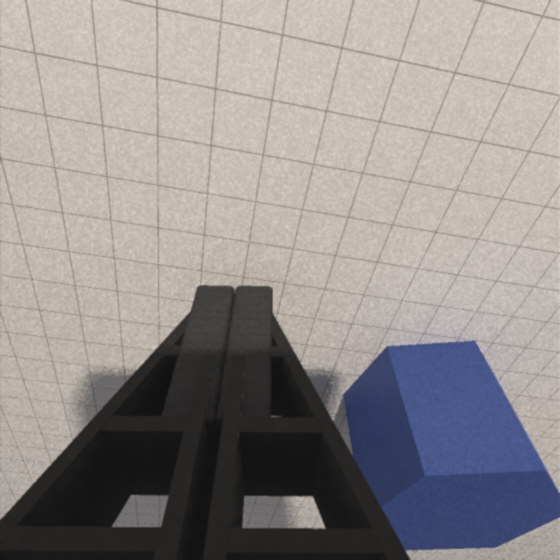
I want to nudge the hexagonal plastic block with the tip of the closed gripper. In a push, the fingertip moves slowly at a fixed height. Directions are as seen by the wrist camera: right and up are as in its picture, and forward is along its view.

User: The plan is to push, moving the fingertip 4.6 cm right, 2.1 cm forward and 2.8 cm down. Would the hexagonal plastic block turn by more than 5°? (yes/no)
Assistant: no

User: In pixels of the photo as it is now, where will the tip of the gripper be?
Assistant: (394, 400)

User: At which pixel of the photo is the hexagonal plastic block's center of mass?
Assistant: (440, 444)
